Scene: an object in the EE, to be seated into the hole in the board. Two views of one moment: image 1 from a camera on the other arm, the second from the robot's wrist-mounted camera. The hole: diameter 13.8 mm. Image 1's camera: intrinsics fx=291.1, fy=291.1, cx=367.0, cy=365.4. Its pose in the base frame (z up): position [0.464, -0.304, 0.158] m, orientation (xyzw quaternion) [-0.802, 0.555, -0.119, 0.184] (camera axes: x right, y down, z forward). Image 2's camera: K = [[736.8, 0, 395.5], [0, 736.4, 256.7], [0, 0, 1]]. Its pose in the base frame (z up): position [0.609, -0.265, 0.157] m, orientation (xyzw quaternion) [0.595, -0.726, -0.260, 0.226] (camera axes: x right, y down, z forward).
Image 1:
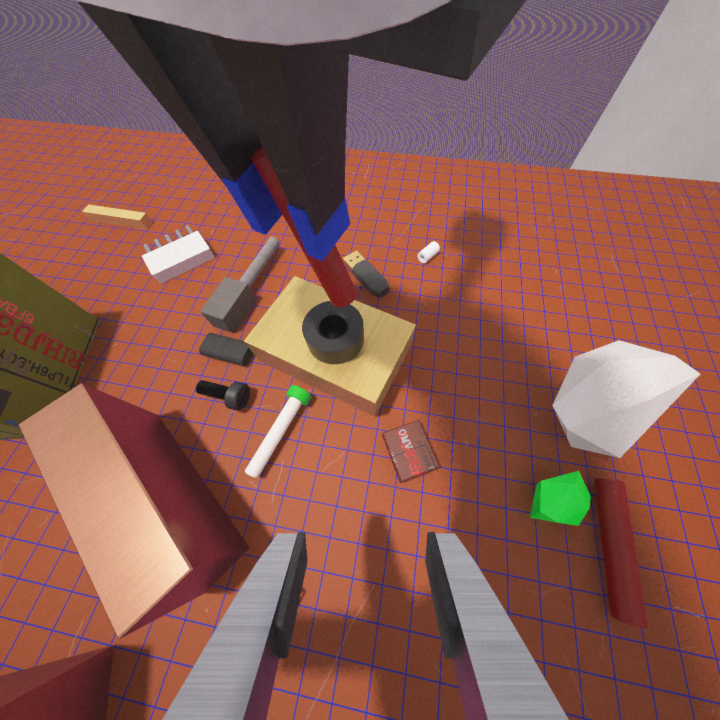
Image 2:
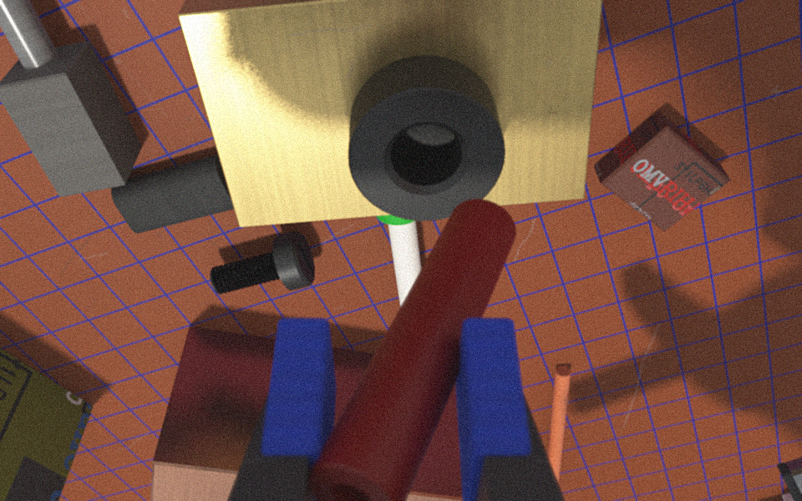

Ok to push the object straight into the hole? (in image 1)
No. Tilt the object's back end 15° right and 16° toward the camera, pivoting on its tip. Move the object 7 mm left and 4 mm away from the camera. Then slide it straight in.
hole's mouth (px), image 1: (332, 324)
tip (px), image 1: (344, 297)
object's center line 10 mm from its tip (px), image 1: (334, 278)
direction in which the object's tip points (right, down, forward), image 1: [0.32, 0.58, 0.74]
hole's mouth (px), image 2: (426, 159)
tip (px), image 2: (482, 227)
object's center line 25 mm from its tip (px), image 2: (434, 327)
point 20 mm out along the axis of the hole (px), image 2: (432, 223)
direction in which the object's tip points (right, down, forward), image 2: [0.36, -0.59, 0.72]
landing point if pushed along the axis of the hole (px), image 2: (469, 150)
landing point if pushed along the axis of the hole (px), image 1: (348, 329)
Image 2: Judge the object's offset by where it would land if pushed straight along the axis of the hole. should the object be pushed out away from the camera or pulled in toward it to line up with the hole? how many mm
pushed out away from the camera, 1 mm
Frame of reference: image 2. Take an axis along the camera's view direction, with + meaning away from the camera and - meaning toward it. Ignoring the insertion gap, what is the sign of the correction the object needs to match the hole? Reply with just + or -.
+
